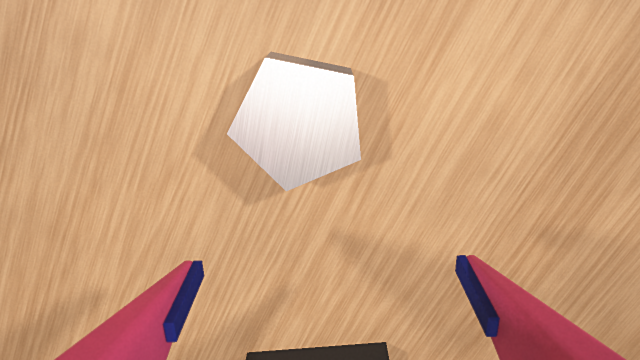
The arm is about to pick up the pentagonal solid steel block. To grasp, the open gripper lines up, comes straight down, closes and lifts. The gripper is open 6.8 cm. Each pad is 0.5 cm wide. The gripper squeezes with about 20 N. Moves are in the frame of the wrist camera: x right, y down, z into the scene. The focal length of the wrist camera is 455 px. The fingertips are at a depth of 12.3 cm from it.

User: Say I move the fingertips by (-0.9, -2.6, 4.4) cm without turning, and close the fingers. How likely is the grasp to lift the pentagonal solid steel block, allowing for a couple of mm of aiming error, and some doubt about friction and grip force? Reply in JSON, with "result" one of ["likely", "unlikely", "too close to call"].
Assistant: {"result": "unlikely"}

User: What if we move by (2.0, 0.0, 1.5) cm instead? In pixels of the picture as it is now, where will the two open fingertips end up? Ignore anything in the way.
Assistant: (280, 258) and (505, 254)

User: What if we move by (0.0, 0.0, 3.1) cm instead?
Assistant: (227, 249) and (427, 245)

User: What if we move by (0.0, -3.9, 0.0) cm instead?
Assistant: (203, 125) and (455, 119)

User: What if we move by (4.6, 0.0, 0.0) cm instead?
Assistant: (374, 267) and (627, 262)

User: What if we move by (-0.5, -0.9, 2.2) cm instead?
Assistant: (207, 225) and (420, 220)

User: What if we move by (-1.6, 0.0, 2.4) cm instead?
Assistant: (174, 253) and (384, 249)

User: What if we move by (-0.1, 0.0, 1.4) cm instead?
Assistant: (212, 258) and (439, 254)
